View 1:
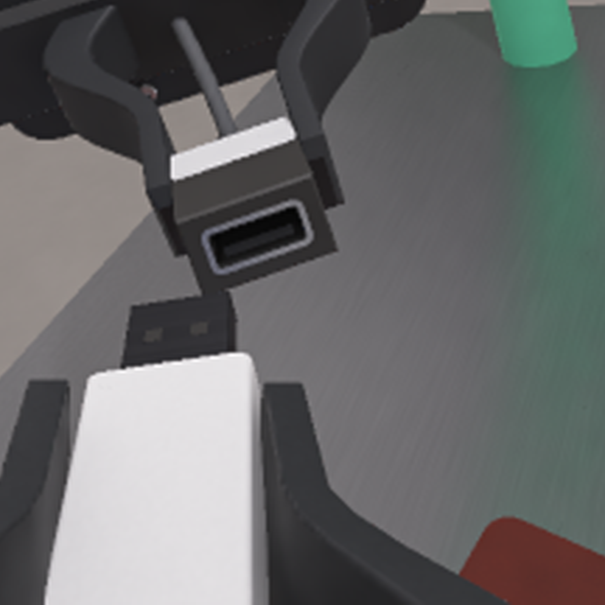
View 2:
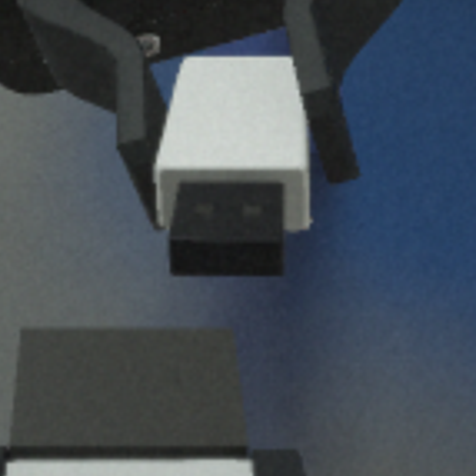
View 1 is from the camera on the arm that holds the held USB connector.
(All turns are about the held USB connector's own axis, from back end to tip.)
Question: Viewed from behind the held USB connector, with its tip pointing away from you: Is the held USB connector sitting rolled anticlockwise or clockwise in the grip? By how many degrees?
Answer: 14 degrees anticlockwise
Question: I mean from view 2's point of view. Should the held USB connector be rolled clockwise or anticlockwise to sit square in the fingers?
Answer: anticlockwise
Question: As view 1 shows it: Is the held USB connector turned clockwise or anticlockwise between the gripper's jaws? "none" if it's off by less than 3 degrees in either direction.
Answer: anticlockwise
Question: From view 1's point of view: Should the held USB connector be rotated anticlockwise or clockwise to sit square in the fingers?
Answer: clockwise
